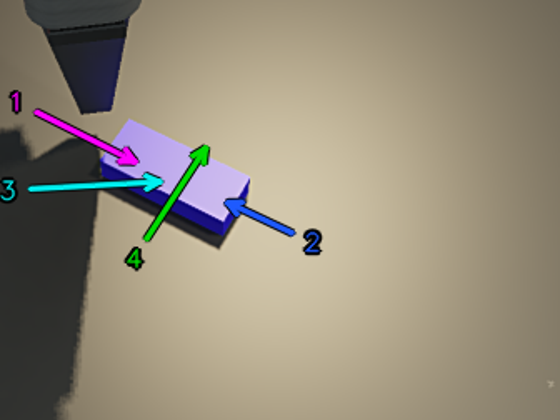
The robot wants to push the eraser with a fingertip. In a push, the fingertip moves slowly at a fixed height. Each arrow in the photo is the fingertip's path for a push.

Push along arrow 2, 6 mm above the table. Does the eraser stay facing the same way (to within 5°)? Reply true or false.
true
